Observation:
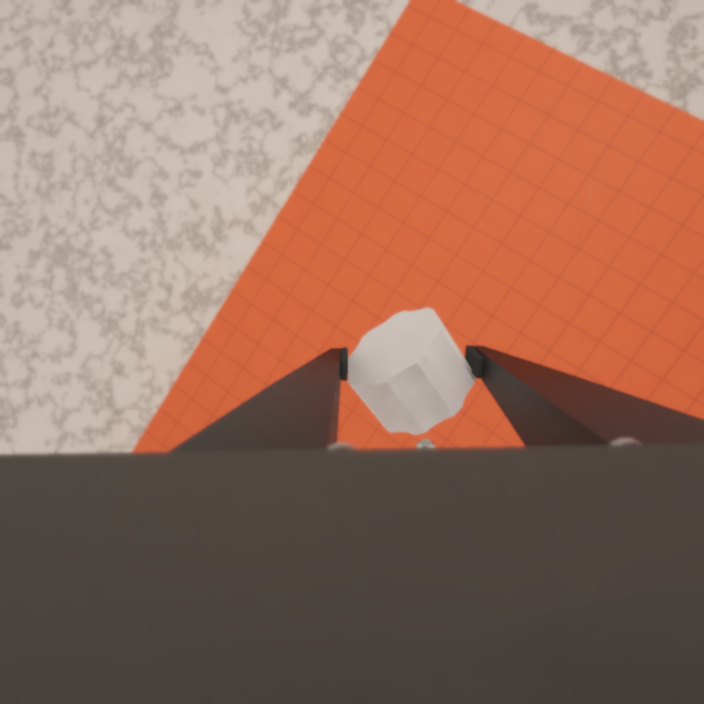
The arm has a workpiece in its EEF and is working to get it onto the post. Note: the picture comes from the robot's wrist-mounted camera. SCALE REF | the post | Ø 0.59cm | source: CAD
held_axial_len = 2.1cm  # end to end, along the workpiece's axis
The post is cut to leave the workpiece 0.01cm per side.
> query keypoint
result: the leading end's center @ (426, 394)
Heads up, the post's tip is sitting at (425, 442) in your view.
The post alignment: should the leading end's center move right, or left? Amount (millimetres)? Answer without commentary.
0.0 mm
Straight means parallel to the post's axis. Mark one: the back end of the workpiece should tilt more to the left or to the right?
right
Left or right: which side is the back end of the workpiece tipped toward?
Left
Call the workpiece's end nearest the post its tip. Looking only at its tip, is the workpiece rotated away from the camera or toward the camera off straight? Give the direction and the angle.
Away from the camera, 4°
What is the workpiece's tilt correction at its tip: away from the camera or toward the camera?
The tip needs 4° toward the camera.
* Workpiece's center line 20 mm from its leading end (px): (392, 346)
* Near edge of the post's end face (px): (425, 446)
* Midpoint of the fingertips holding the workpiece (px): (406, 355)
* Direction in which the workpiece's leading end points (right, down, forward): [0.55, 0.70, 0.45]
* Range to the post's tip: 16.6 cm
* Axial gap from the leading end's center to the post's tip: 19.0 mm
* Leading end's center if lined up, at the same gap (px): (426, 394)
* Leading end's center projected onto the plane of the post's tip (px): (425, 442)
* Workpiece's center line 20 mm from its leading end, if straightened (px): (427, 336)
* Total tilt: 29°
